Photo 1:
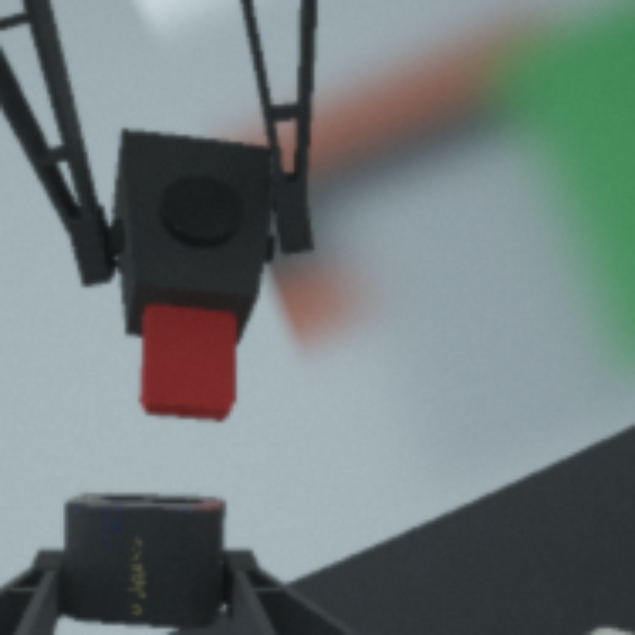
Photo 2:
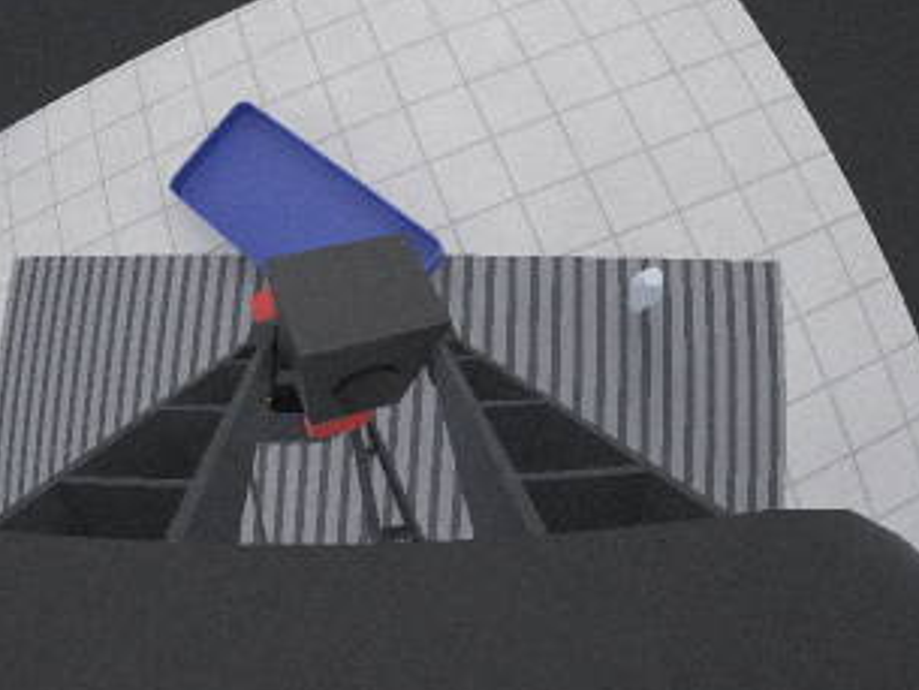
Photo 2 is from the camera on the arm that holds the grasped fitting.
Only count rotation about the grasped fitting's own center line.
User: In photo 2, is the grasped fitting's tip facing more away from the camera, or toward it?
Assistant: away

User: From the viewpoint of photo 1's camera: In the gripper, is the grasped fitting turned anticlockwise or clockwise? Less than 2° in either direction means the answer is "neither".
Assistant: clockwise
